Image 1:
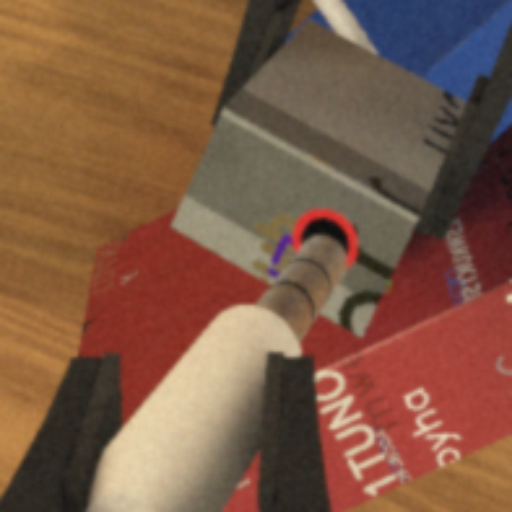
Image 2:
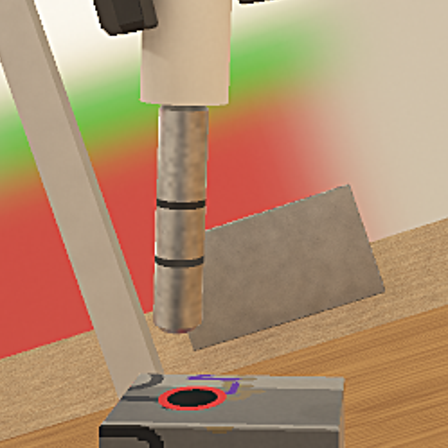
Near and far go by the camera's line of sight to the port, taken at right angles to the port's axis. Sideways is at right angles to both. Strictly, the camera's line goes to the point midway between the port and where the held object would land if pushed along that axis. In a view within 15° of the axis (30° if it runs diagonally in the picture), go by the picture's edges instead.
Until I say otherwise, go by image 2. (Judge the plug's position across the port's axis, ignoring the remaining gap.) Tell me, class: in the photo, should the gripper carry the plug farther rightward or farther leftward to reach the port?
It should carry it farther rightward.
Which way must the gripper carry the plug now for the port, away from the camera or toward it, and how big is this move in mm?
Away from the camera, 3.1 mm.
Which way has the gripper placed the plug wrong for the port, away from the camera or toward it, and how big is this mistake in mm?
Toward the camera, 3.1 mm.
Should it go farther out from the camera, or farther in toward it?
Farther out from the camera, 3.1 mm.
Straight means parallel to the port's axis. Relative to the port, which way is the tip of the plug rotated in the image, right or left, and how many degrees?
Left, 2 degrees
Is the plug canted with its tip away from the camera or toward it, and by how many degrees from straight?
Tip away from the camera, 3°
